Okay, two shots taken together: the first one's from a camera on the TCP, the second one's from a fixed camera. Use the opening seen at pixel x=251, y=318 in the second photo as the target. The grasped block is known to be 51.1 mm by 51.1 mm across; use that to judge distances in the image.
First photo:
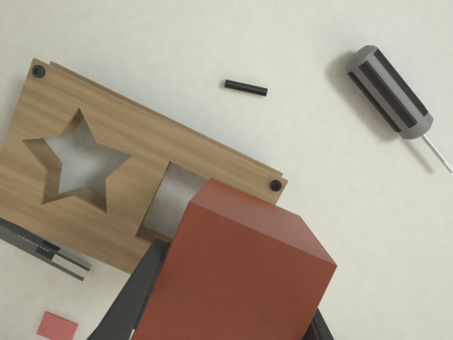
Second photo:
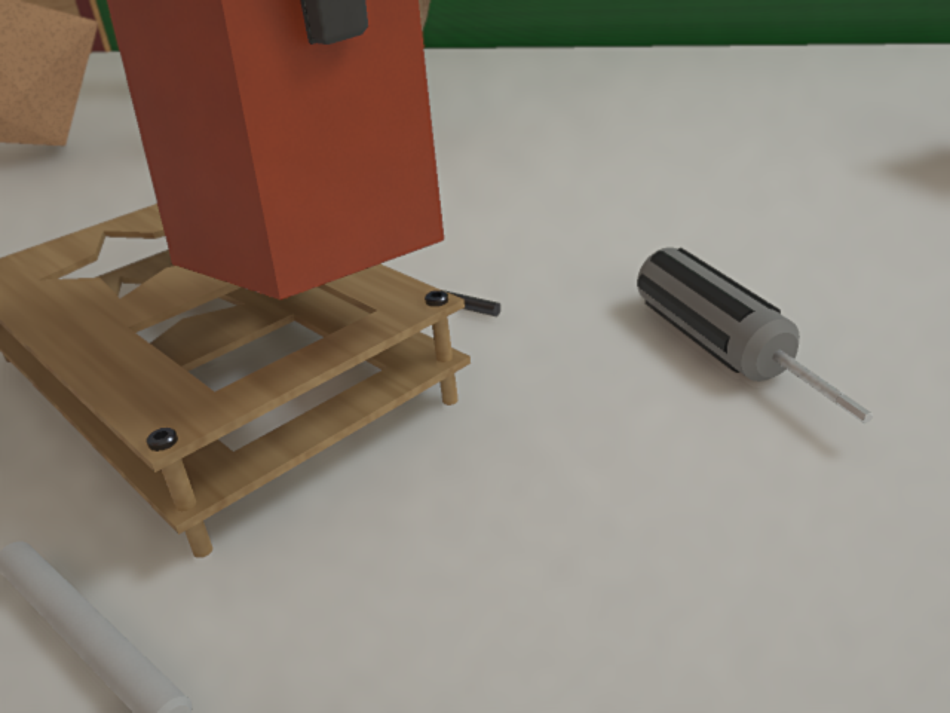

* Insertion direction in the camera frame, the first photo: [0.01, -0.21, 0.98]
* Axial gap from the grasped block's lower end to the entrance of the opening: 24.6 mm
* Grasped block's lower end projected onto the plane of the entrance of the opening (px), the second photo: (325, 333)
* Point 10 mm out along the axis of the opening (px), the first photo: (189, 224)
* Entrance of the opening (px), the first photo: (191, 218)
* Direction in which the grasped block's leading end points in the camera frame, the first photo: [0.06, -0.08, 1.00]
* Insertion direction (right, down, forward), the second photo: [0.09, 0.84, 0.53]
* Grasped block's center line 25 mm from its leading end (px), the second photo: (291, 157)
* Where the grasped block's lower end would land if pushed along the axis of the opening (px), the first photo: (235, 223)
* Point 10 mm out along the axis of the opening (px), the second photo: (243, 288)
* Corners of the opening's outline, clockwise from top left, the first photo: (169, 160), (250, 199), (211, 271), (134, 236)

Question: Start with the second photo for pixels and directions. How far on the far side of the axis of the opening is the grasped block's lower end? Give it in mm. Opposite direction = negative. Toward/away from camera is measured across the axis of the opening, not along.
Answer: -18.6
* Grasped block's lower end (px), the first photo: (236, 239)
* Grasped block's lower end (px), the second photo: (308, 253)

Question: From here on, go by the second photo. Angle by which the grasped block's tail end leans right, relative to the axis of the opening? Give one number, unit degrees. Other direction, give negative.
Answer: 3

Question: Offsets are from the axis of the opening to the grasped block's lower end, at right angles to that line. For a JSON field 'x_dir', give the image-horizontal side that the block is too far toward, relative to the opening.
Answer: right

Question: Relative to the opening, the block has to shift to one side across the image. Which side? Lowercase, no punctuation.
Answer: left

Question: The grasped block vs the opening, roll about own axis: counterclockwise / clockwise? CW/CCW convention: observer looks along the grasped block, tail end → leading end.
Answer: Counterclockwise

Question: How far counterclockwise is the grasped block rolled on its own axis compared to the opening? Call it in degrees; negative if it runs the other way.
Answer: 3
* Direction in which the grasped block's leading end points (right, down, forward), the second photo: [0.09, 0.91, 0.41]

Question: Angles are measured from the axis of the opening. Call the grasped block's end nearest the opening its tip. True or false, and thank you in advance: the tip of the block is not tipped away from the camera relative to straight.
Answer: True

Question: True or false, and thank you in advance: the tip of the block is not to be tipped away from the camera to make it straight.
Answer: False
